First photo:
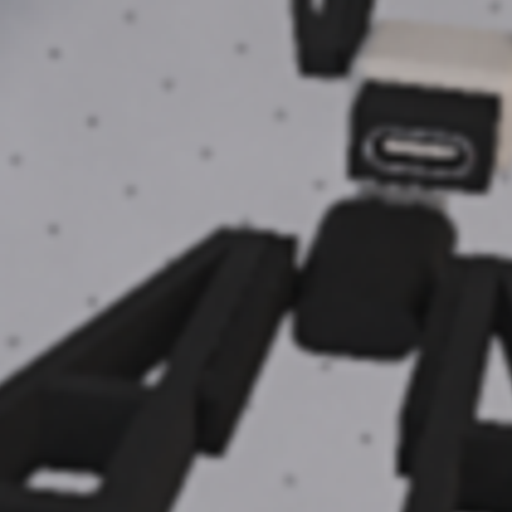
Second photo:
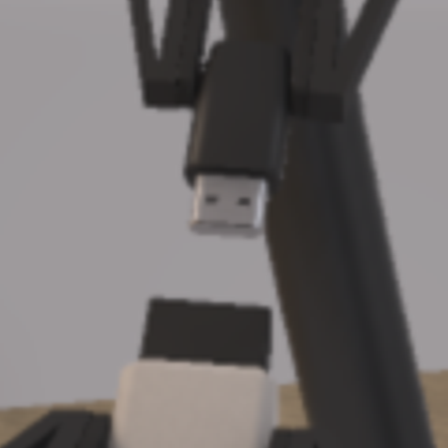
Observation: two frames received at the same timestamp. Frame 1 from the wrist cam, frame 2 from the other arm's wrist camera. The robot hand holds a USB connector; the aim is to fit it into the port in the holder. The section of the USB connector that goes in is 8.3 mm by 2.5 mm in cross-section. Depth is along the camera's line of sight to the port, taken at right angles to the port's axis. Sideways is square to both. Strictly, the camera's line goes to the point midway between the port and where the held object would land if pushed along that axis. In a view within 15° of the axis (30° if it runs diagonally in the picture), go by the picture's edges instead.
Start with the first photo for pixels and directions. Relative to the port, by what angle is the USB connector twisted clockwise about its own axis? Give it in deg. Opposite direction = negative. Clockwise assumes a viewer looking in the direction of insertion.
0.0

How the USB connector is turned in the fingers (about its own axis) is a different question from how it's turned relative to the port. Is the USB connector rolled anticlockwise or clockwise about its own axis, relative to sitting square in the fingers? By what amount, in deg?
0.0°

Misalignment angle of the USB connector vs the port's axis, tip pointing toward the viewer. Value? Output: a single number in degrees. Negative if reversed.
0.0
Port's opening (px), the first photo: (419, 152)
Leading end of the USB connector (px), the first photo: (401, 200)
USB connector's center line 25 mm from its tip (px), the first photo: (357, 322)
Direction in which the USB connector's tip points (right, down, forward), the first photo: [0.03, -0.37, 0.93]
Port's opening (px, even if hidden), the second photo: (212, 318)
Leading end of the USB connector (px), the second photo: (224, 231)
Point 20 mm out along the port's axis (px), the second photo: (233, 173)
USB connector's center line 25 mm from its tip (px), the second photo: (249, 63)
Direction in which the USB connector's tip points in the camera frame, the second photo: [-0.08, 0.85, -0.52]
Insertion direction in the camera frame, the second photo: [-0.08, 0.85, -0.52]
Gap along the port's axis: 11.8 mm
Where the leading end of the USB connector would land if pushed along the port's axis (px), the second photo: (212, 318)
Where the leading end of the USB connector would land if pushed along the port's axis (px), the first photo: (419, 152)

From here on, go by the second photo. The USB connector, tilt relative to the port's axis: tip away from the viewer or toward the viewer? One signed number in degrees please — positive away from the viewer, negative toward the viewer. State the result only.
0.0
